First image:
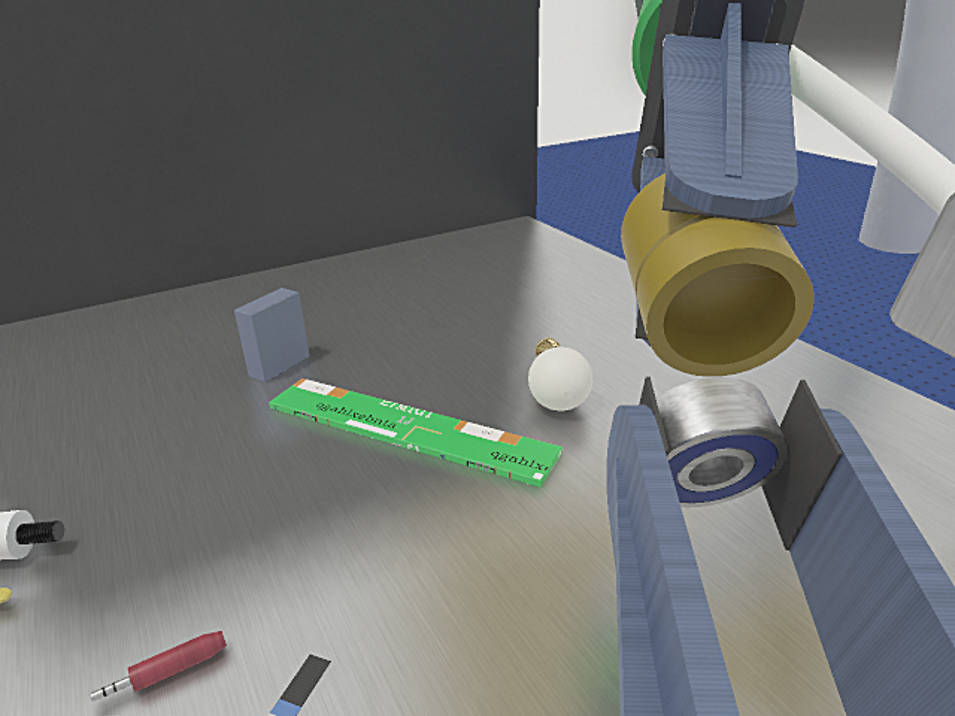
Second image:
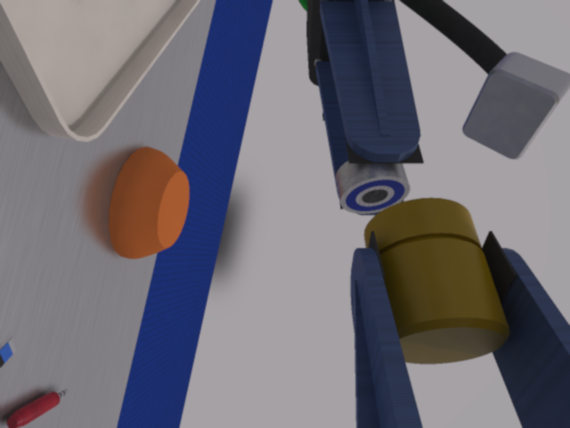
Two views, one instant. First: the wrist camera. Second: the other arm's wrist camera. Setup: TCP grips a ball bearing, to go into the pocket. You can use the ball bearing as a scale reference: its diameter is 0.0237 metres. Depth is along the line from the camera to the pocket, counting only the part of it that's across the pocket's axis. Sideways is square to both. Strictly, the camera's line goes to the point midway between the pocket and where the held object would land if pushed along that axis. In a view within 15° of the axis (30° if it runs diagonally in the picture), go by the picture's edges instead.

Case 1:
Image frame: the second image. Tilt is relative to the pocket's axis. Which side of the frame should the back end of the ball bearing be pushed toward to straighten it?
Right
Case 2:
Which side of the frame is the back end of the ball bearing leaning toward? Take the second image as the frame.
Left
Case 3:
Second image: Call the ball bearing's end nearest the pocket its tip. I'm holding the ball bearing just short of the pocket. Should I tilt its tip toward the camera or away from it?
Toward the camera.
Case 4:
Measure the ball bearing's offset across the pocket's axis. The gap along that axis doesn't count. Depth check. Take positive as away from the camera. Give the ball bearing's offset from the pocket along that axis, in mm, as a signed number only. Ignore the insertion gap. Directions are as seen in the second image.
+5.7
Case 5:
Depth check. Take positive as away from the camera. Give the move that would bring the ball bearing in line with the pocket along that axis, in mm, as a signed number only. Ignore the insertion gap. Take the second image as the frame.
-5.7
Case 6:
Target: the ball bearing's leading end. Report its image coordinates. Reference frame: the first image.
(696, 421)
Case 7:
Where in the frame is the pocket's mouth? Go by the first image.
(728, 317)
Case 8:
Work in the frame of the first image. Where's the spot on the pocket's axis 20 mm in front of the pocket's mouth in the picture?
(760, 391)
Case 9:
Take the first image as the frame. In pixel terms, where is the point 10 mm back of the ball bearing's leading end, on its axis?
(715, 470)
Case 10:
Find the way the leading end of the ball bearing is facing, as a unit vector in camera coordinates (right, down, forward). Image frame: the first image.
[-0.11, -0.73, 0.67]
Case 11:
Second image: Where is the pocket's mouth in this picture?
(416, 230)
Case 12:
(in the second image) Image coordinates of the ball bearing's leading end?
(374, 196)
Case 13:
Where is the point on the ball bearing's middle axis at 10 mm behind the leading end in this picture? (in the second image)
(368, 172)
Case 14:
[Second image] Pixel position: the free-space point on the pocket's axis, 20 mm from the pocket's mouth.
(404, 178)
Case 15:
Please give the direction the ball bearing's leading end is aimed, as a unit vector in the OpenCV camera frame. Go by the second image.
[0.11, 0.87, -0.49]
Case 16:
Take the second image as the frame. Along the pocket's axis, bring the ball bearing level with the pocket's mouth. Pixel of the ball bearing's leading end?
(383, 245)
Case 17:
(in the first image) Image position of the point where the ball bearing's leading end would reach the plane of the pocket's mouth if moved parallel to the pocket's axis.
(673, 349)
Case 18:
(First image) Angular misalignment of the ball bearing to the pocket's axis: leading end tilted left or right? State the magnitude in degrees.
left, 3.2°
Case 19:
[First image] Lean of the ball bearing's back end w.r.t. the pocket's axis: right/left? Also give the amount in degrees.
right, 3.2°
